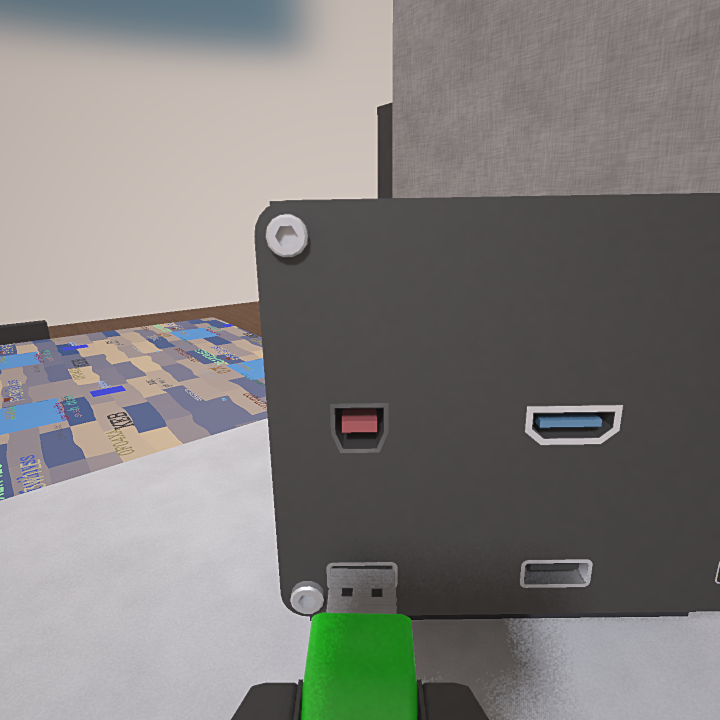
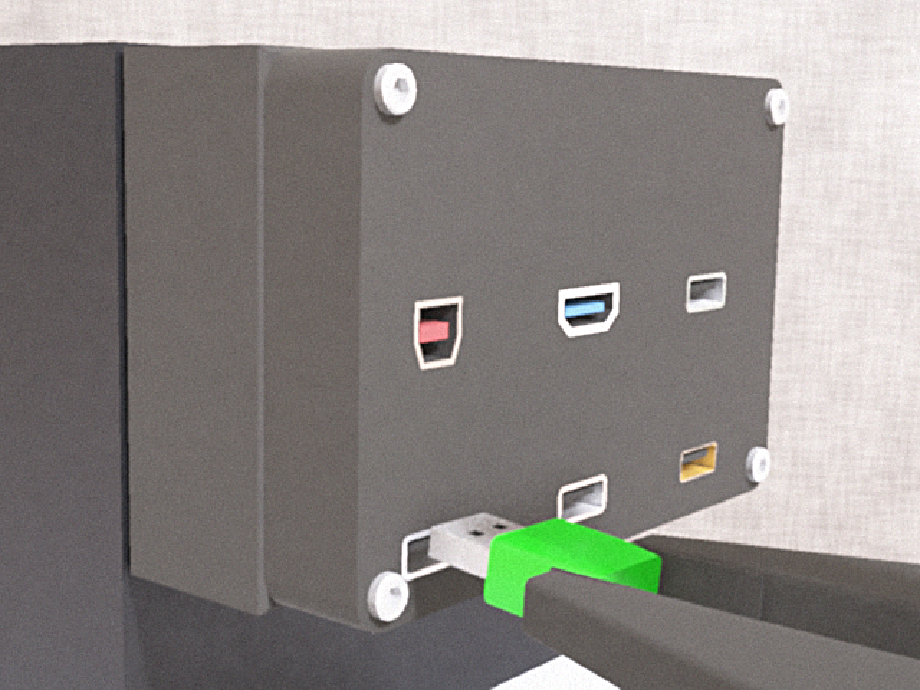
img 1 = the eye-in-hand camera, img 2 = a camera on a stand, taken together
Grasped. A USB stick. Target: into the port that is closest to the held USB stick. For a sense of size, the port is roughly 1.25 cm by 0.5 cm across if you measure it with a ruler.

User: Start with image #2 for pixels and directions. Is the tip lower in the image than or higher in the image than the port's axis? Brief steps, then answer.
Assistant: Tip at (456, 533), port at (434, 549)
Gap along the axis ≈ 4.0 mm
Pushed straight in, it lands at (435, 528)
Its miss has a component of 20.3 px up in the image
Scale that way ≈ 6.91 px/mm
Offset = 20.3 / 6.91 = 2.9 mm
Final answer: higher
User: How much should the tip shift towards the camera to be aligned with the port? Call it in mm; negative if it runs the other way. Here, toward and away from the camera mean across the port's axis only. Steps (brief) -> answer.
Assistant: Image #2: tip at (456, 533), port at (434, 549)
Image #1: tip at (362, 577), port at (362, 576)
Let g be the gap along the axis, d the offset away from image #2's camera, and s the offset downward in image #2
s ≈ -2.9 mm
In image #2 it looks 2.5 mm out along the axis: 0.79 g + 0.61 d + 0.01 s = 2.5
In image #1 it looks 0.1 mm across the axis (right is positive): 0.94 d - 0.34 s = 0.1
Solving: g = 3.9 mm, d = -0.9 mm
Final answer: -0.9
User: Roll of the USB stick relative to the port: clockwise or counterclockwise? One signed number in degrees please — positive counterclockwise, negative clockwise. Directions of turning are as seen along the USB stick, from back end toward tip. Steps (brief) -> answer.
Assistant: Across its tip, its midline runs from (454, 548) to (457, 518)
Matched to the port, that would run from (454, 548) to (457, 519)
So it's rolled about 1° clockwise
Final answer: -1
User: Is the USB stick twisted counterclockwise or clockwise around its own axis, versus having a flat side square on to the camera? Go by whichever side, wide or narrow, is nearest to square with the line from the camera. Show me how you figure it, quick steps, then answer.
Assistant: Across its tip, its midline runs from (454, 548) to (457, 518)
Square to the camera, that would run from (450, 548) to (461, 519)
So it's rolled about 23° counterclockwise
Final answer: counterclockwise
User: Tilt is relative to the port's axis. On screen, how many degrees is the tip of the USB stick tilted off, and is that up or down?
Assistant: 5°, up
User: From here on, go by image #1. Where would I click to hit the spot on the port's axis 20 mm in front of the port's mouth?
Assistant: (362, 663)
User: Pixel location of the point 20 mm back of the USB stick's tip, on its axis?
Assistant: (360, 679)
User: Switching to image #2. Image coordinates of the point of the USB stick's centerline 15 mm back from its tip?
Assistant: (538, 564)
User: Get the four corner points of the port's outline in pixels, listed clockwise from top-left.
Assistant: (406, 541), (461, 524), (460, 556), (405, 575)
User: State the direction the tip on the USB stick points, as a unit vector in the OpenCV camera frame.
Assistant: [-0.76, -0.20, 0.62]
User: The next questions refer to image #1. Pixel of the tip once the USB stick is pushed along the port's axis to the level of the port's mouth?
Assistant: (362, 563)
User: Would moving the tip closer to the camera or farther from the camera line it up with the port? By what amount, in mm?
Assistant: farther, 3.1 mm
